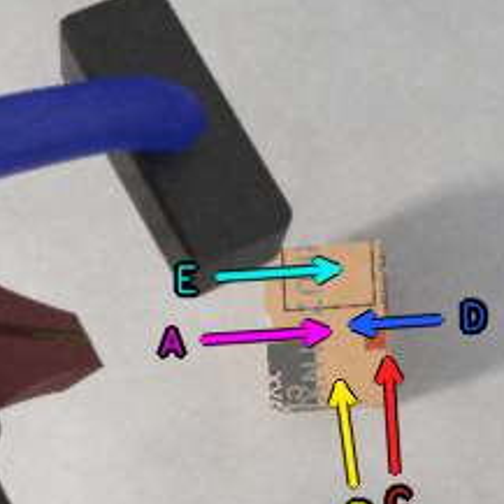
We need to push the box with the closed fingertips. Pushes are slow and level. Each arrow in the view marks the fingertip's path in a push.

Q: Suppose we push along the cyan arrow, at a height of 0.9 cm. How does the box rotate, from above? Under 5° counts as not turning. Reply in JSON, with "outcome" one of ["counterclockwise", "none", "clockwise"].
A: {"outcome": "clockwise"}

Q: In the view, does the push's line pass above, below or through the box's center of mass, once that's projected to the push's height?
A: Above it

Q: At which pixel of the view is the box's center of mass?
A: (330, 330)
